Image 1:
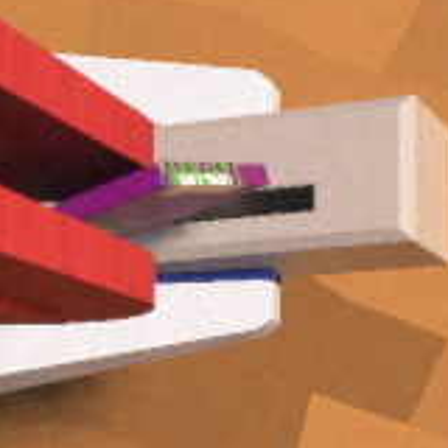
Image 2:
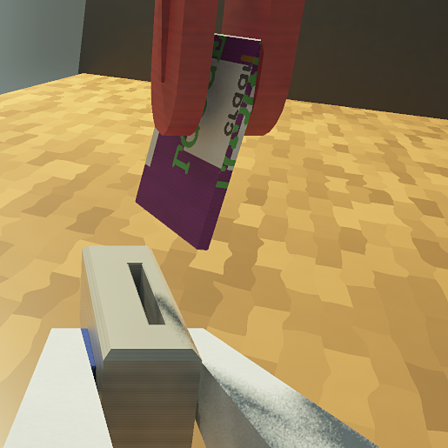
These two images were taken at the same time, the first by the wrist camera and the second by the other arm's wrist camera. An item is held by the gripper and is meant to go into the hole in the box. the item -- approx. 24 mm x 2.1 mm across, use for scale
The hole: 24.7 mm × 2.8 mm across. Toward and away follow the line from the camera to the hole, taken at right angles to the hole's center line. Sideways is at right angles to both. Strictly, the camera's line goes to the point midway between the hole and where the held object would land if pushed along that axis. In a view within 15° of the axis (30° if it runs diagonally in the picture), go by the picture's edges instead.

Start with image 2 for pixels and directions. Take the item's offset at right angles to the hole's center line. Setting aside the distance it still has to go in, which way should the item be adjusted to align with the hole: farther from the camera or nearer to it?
Nearer

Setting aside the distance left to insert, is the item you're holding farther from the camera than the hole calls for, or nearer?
Farther

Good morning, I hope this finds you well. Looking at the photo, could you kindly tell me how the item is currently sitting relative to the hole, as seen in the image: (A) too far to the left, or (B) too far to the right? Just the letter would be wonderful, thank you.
B

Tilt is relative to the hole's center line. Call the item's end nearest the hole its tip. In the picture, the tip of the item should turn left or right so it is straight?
right

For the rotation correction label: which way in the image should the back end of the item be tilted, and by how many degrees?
Left, 10.3°

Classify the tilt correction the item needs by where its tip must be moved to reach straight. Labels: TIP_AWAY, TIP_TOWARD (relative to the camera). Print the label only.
TIP_AWAY

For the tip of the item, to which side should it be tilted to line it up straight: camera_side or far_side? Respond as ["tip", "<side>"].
["tip", "far_side"]

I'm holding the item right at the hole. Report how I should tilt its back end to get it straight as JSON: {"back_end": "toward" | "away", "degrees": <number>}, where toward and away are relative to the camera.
{"back_end": "toward", "degrees": 4.9}
